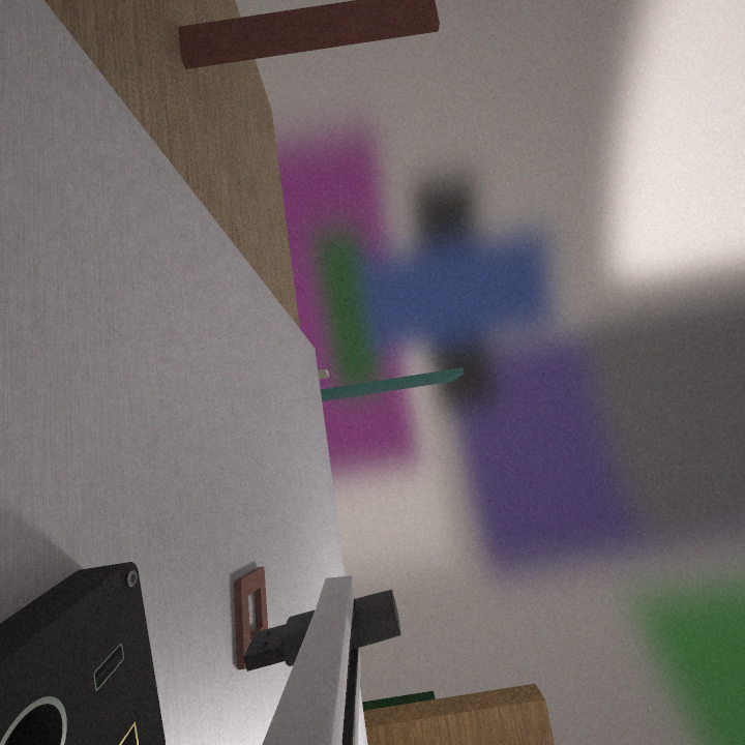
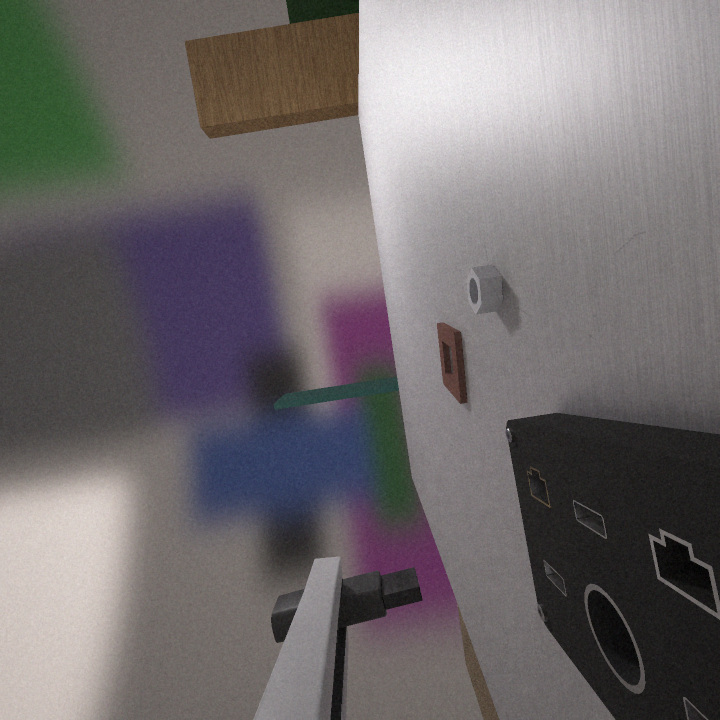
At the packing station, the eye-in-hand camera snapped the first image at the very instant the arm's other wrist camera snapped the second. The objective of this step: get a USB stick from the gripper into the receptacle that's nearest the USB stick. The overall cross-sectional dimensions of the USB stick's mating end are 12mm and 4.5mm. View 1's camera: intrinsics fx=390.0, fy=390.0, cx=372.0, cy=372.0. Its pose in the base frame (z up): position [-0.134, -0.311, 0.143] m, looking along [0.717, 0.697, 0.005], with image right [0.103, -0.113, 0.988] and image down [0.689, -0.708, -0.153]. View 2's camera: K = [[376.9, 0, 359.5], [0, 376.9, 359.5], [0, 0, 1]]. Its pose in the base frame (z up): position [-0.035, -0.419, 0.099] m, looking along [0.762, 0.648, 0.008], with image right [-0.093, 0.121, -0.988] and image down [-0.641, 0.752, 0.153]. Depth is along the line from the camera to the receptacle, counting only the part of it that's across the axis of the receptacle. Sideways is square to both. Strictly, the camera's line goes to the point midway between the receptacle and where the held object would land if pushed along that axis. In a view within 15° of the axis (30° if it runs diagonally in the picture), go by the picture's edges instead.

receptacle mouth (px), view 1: (109, 665)
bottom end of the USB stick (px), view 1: (250, 651)
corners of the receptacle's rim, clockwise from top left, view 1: (120, 644), (123, 658), (96, 689), (94, 673)
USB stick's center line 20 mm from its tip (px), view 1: (312, 634)
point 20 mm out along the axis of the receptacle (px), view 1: (173, 655)
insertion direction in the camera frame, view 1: [-0.99, 0.15, -0.01]
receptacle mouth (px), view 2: (554, 577)
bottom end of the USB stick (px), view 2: (418, 582)
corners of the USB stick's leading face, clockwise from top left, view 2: (414, 566), (418, 579), (423, 601), (419, 586)
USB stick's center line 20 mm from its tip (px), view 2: (359, 597)
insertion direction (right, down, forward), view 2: [0.99, -0.15, -0.01]
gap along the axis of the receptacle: 43 mm
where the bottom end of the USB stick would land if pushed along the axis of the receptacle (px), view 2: (549, 563)
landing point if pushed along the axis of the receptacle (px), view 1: (115, 672)

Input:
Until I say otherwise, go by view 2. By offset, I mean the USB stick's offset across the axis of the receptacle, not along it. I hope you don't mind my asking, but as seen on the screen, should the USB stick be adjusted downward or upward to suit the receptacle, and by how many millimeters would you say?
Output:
Downward, 4 mm

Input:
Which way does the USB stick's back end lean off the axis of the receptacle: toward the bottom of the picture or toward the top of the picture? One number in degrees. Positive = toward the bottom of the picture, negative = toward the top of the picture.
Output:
5

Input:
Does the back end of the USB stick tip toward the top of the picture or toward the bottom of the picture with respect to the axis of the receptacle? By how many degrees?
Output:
down, 5°

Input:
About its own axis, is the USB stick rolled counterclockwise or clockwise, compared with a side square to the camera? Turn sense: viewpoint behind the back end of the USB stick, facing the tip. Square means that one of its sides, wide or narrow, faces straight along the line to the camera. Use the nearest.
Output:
clockwise

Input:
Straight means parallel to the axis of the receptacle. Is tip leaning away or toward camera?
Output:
toward

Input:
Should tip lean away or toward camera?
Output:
away

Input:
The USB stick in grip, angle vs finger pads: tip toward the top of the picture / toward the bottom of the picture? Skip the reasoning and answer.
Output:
up

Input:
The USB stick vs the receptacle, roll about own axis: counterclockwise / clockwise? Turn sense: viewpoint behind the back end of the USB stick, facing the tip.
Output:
clockwise

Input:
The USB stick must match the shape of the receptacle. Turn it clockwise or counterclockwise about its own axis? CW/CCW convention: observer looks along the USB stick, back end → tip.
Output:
counterclockwise

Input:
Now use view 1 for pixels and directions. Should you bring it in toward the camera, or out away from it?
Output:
In toward the camera
